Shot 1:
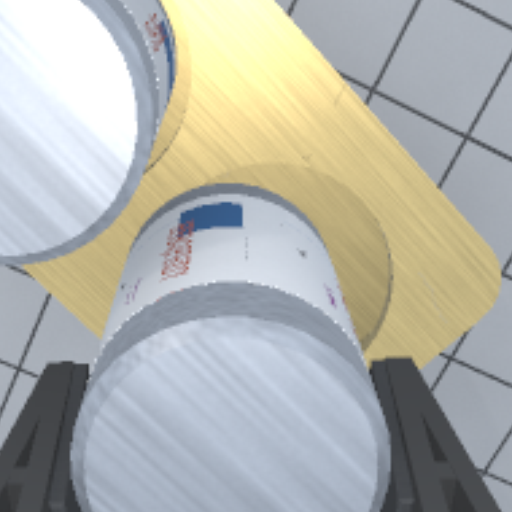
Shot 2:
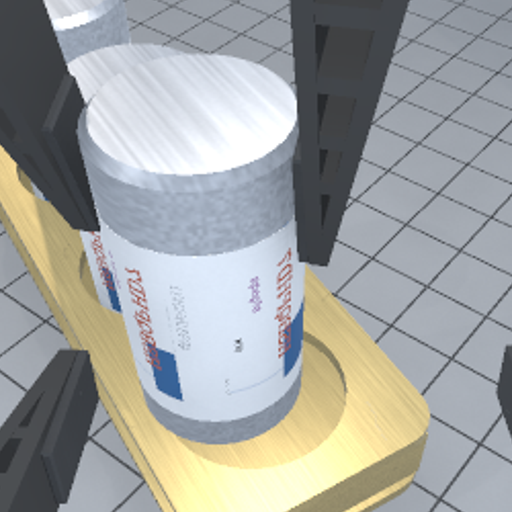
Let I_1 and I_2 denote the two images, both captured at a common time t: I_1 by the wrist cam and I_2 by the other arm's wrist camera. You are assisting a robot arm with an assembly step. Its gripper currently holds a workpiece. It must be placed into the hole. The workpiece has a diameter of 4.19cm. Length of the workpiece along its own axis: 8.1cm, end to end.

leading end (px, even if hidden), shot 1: (228, 284)
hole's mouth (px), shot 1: (270, 285)
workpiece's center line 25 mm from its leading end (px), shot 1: (228, 326)
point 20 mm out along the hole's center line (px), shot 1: (275, 318)
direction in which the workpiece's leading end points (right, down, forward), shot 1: [0.01, -0.41, 0.91]
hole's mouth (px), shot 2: (254, 388)
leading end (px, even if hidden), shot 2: (222, 382)
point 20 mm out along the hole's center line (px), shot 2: (251, 339)
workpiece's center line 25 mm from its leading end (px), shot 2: (215, 318)
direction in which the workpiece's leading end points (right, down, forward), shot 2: [0.00, 0.61, 0.79]
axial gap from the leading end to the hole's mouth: 0.2 mm
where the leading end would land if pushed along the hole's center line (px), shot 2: (222, 382)
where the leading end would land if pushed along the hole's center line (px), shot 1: (228, 284)
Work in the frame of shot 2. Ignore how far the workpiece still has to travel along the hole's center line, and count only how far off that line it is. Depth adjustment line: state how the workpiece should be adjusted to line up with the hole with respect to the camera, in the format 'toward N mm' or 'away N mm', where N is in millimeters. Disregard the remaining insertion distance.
toward 3.0 mm
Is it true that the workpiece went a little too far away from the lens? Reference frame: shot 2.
Yes
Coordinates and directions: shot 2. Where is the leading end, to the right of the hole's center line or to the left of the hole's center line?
left
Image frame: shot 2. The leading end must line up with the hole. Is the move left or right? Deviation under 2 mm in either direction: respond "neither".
right
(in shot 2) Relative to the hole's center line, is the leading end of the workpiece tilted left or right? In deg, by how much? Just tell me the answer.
0°
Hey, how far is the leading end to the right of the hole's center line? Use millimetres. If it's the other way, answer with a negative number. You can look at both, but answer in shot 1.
-8.6
